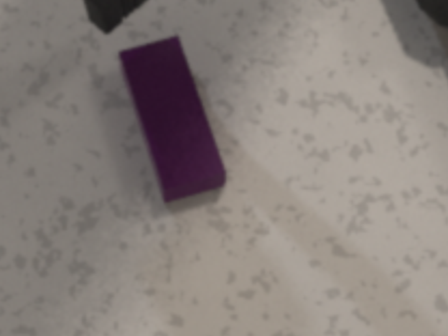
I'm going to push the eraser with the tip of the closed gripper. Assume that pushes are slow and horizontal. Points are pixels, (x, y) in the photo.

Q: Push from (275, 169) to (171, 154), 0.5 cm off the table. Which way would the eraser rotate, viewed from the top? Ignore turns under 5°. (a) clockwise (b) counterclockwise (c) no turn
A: a
